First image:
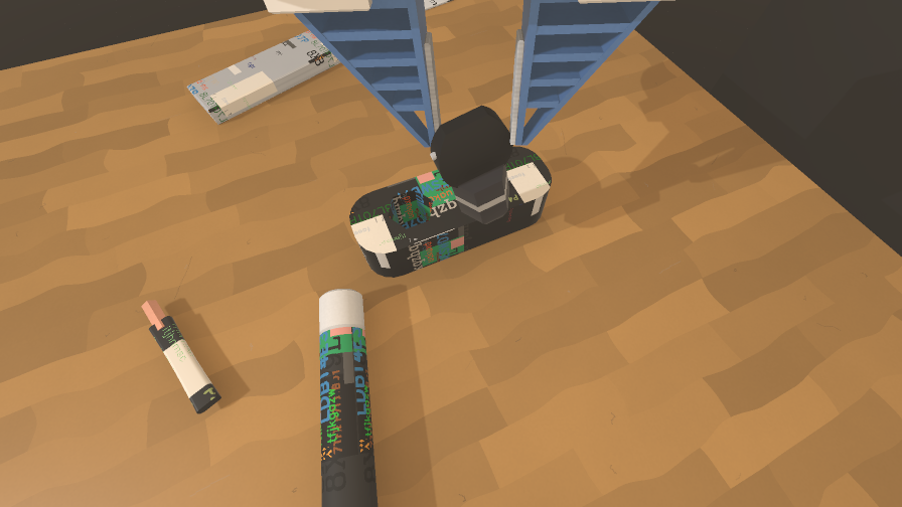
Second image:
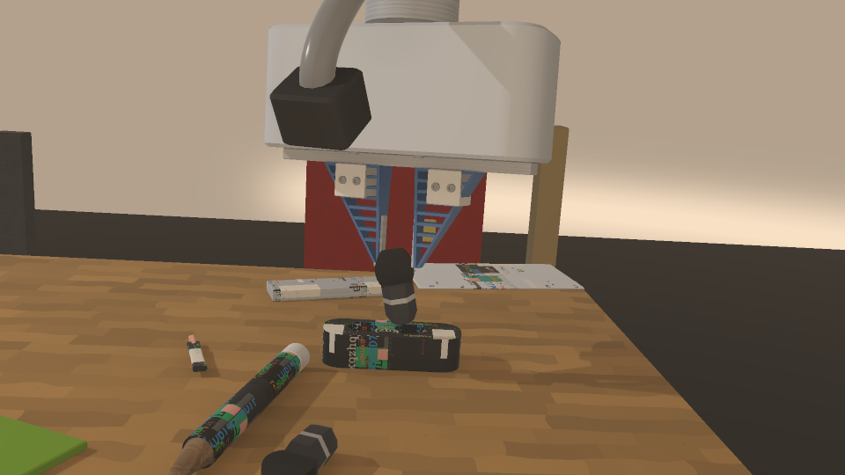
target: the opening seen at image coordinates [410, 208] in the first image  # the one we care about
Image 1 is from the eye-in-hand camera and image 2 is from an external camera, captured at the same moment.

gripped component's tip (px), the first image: (487, 208)
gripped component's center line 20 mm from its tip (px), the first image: (477, 169)
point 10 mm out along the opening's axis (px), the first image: (406, 190)
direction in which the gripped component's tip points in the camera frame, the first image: [0.20, 0.43, 0.88]
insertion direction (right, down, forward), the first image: [0.00, 0.49, 0.87]
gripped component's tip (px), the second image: (402, 321)
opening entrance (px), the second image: (362, 326)
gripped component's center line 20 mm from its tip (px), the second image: (396, 283)
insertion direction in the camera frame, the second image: [-0.06, 0.98, 0.21]
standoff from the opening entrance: 9.8 mm
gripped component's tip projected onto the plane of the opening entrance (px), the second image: (401, 339)
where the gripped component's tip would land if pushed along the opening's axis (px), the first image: (486, 225)

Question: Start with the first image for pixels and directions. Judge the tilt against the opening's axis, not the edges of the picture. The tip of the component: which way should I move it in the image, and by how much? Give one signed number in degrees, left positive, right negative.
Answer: 12°

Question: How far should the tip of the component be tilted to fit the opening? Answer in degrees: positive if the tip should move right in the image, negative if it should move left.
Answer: -12°

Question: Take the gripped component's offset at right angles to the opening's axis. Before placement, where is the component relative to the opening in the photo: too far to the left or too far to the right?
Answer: It's too far to the right.

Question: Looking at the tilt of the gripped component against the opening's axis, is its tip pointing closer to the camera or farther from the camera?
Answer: farther

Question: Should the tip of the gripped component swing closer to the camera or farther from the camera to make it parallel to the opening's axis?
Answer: closer

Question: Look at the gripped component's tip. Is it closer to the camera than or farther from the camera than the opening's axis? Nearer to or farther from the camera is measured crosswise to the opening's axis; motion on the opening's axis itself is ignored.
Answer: closer

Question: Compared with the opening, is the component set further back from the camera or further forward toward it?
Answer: Further forward

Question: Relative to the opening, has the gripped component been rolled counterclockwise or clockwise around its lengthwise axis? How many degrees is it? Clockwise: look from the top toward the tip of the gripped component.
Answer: 1 degree clockwise

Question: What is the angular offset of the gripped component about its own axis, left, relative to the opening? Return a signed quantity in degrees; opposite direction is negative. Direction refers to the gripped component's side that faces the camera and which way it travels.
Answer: +1
